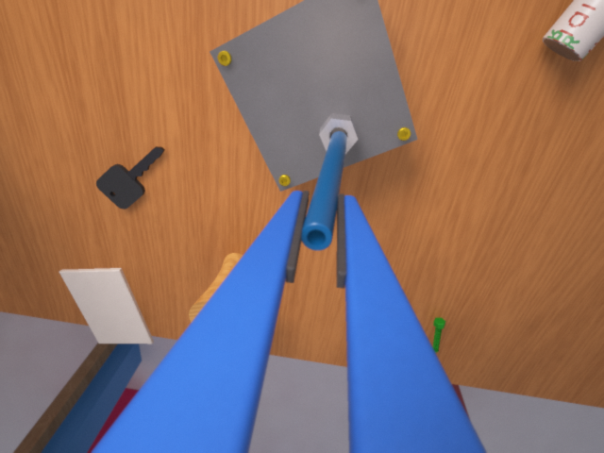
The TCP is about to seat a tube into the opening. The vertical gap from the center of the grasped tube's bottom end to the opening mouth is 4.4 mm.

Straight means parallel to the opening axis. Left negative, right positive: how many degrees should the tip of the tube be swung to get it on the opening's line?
-4°
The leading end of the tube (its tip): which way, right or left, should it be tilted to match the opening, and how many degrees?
Left, 4°
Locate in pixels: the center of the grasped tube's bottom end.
(339, 139)
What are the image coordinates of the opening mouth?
(338, 136)
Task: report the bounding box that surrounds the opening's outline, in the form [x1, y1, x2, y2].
[329, 127, 347, 145]
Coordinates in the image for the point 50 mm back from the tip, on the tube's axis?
(329, 179)
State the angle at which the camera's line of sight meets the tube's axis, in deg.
16°
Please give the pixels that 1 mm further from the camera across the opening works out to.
2.1
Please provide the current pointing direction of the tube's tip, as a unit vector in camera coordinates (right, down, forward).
[0.16, -0.49, 0.86]
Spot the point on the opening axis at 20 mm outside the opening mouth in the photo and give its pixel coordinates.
(338, 149)
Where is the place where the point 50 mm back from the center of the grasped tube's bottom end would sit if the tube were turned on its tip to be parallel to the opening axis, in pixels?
(338, 180)
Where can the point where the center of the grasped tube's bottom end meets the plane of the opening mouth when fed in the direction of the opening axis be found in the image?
(339, 137)
